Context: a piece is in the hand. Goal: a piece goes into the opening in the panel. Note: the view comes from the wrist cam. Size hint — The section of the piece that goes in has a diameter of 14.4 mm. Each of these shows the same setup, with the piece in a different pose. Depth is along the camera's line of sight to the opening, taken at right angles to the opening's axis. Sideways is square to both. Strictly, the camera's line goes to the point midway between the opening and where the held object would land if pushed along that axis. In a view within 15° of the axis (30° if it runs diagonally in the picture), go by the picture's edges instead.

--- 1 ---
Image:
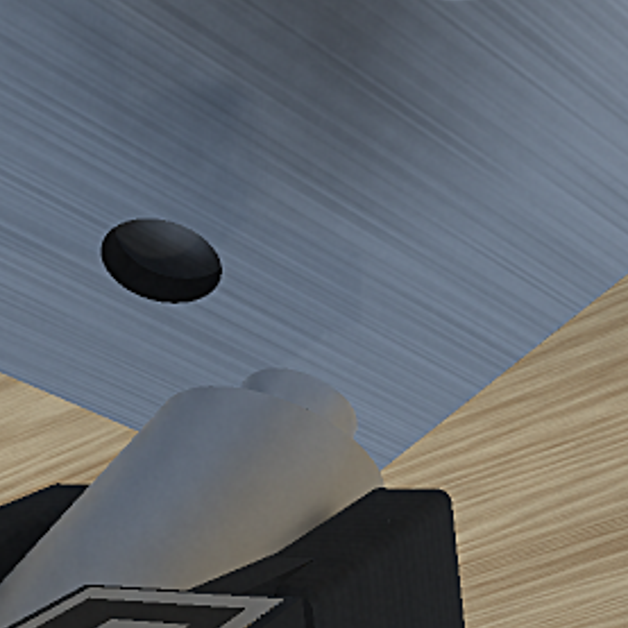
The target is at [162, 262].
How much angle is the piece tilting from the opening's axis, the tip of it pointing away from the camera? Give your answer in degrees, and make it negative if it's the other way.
-9.1
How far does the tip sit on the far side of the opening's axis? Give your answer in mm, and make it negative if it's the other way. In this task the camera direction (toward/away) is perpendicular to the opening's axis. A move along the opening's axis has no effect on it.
-14
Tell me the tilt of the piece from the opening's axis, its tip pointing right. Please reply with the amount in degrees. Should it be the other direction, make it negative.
10.3
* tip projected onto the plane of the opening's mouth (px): [344, 246]

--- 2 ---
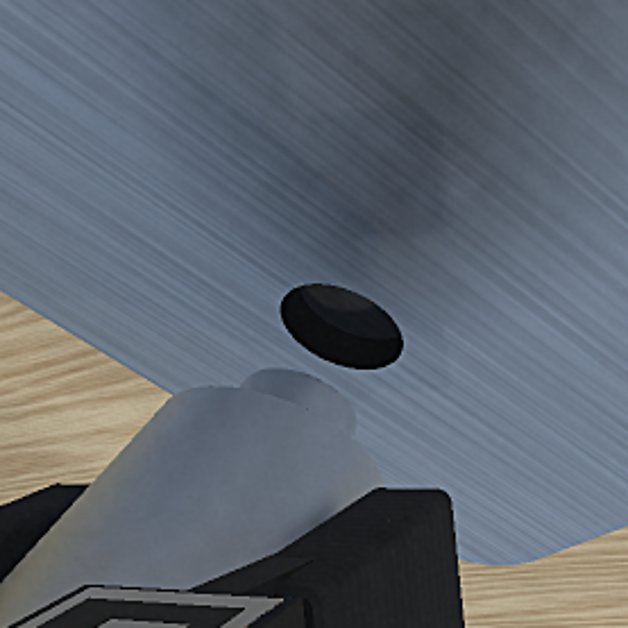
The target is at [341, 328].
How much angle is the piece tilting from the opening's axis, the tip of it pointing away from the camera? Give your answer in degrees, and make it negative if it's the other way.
0.0
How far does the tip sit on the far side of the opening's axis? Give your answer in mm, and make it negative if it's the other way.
0
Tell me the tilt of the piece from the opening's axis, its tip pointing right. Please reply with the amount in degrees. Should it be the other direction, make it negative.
0.0
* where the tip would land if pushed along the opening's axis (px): [341, 328]

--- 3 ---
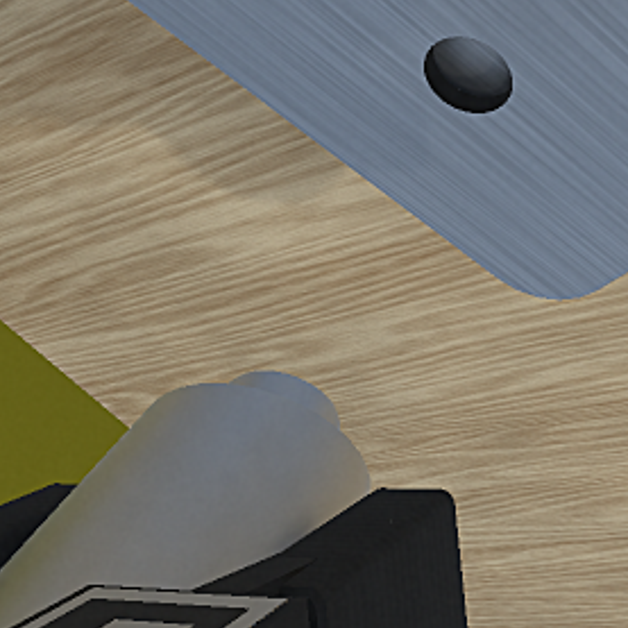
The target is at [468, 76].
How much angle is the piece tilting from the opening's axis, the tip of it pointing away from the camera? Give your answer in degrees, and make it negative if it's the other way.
5.6
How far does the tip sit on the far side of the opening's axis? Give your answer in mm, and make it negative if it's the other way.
1
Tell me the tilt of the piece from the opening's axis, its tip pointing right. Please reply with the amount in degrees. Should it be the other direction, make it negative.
-1.5
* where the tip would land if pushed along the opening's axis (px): [463, 76]

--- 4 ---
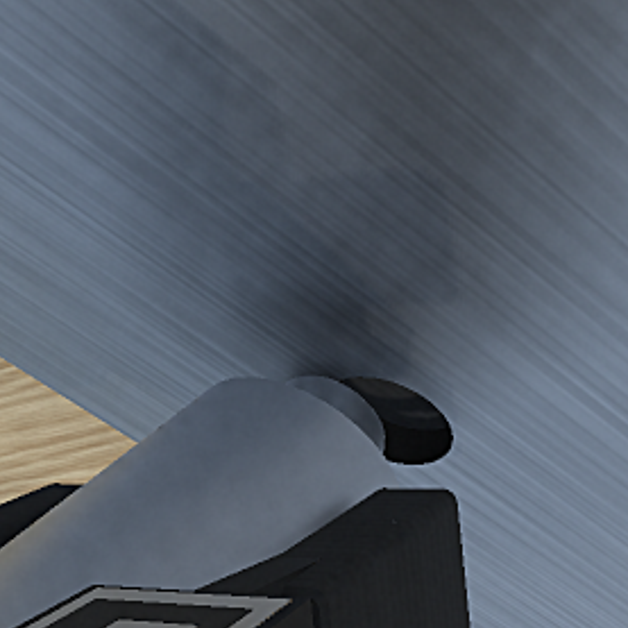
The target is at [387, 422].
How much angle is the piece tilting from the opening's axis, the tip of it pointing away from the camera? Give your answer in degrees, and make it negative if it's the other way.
3.0
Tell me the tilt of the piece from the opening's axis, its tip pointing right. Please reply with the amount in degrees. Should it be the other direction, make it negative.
8.4
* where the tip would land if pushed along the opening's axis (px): [338, 408]

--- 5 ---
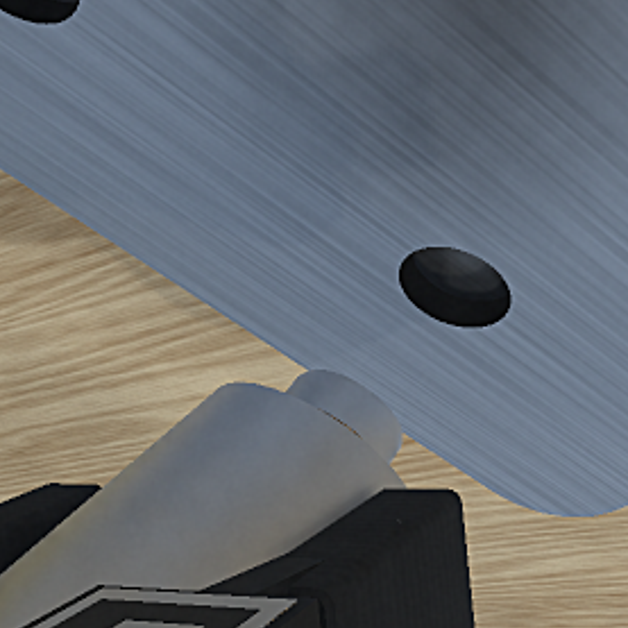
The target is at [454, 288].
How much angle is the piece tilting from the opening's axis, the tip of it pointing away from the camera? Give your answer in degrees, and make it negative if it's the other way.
-5.8
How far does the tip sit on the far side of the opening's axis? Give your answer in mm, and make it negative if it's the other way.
-4
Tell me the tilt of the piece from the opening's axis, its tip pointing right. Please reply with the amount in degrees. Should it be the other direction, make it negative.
10.4
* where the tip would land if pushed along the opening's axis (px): [425, 254]

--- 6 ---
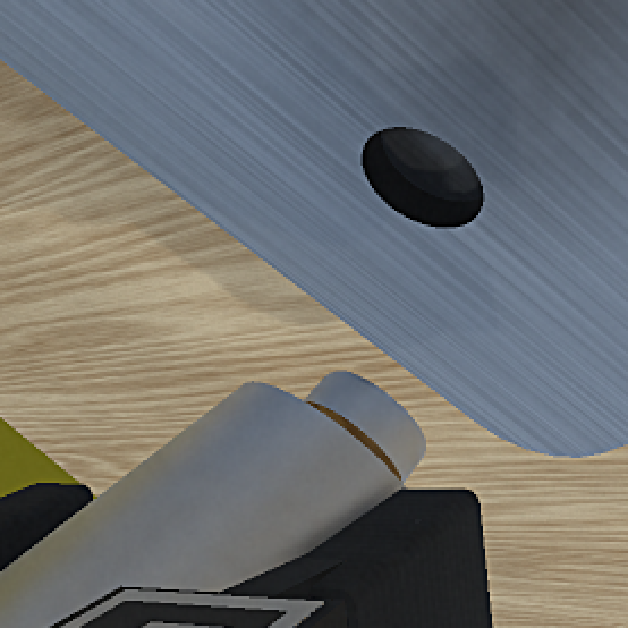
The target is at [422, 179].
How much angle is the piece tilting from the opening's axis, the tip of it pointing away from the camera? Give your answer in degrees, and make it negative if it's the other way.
-9.2
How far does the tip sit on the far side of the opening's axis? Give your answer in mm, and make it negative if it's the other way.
10
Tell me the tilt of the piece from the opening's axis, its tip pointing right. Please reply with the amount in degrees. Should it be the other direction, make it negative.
10.3
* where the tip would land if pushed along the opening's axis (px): [463, 260]

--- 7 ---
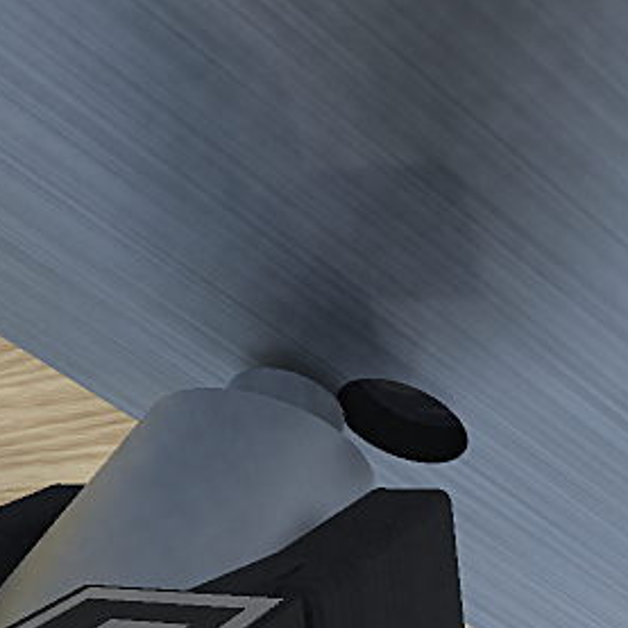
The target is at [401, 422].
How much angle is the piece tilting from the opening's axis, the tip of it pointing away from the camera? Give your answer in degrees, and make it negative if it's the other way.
2.5
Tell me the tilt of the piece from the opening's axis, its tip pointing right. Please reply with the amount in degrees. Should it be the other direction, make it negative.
-4.9
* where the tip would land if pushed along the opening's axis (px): [292, 395]

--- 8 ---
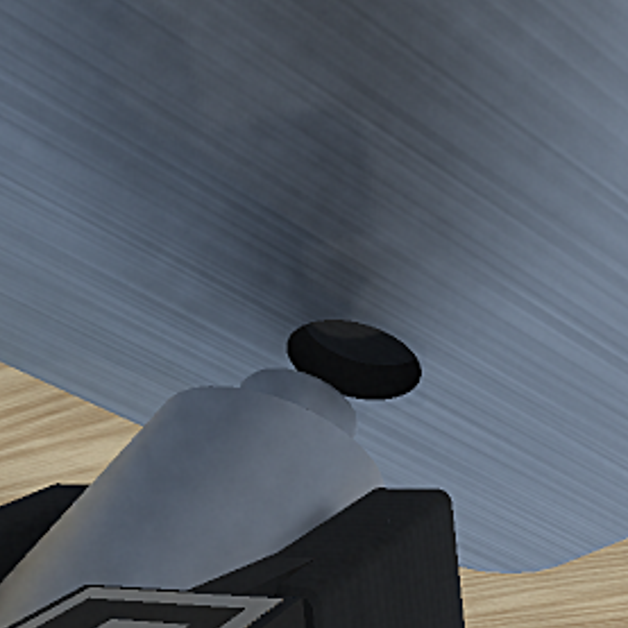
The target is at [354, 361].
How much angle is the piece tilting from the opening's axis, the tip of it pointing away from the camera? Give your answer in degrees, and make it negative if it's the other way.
0.6
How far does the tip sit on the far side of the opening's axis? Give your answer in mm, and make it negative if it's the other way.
3
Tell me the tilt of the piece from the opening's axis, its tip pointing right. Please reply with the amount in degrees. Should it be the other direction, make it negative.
6.3
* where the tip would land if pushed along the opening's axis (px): [316, 365]
